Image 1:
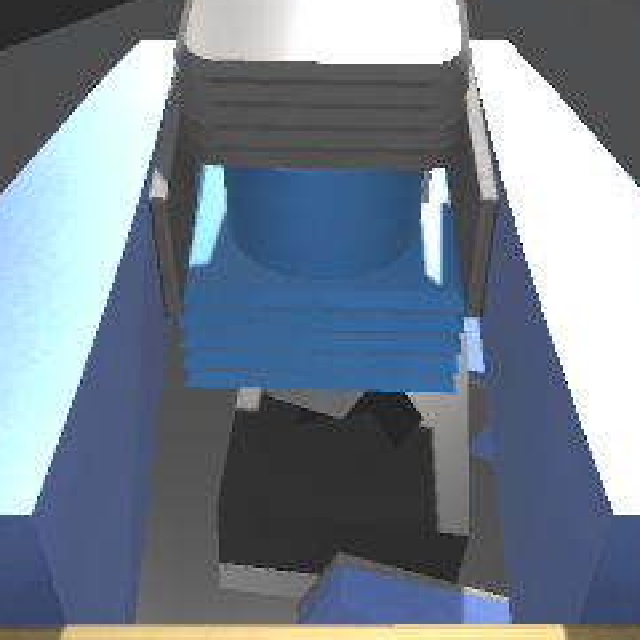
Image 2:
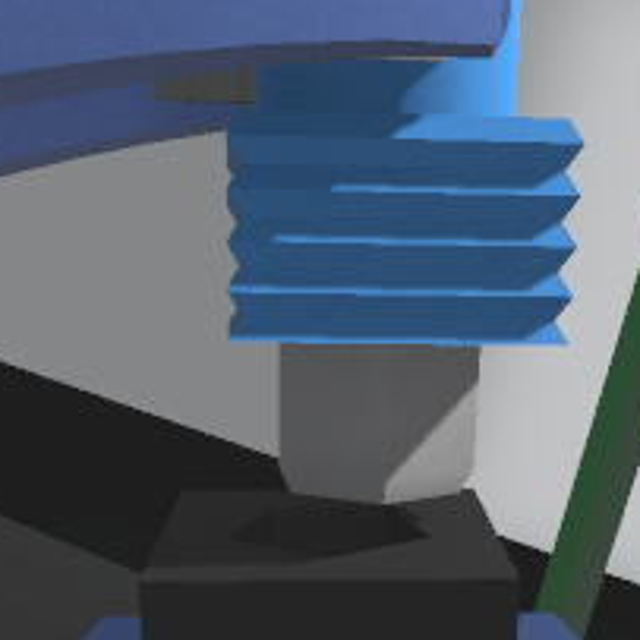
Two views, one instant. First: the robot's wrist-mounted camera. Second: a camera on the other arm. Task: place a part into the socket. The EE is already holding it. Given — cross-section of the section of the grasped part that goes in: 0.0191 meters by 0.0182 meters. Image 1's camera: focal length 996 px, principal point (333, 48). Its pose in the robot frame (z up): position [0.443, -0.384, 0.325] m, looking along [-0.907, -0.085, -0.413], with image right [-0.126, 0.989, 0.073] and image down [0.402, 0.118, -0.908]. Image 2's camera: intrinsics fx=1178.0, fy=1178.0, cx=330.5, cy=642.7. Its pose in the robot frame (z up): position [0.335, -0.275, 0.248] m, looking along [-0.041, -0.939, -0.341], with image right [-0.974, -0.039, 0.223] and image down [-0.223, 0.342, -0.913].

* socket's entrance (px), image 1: (352, 410)
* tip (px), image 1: (323, 367)
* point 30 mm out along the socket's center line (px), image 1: (368, 274)
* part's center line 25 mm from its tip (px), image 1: (324, 249)
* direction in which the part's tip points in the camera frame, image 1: [-0.01, 0.81, 0.59]
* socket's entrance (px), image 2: (328, 528)
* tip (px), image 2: (372, 487)
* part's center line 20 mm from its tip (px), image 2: (378, 279)
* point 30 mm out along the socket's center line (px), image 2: (326, 200)
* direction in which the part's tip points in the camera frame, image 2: [-0.02, 0.95, 0.31]
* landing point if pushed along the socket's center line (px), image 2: (372, 516)
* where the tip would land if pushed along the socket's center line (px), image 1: (322, 379)
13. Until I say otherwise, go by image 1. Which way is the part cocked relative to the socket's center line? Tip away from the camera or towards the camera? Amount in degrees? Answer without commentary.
1.3° towards
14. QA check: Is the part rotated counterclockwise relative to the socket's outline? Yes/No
Yes
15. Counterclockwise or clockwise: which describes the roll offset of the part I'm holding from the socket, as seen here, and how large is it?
Counterclockwise, 4.4°.
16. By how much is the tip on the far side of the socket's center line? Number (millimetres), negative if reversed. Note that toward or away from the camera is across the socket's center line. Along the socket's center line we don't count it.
5
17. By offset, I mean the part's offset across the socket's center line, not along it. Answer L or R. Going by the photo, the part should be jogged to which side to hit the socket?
R
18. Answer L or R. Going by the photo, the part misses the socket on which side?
L
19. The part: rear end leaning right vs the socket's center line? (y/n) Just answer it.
no
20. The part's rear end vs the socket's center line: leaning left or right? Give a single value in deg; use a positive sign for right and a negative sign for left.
-2.7
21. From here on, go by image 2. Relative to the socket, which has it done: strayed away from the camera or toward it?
away
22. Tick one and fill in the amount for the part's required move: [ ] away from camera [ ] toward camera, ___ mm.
Toward camera, 5 mm
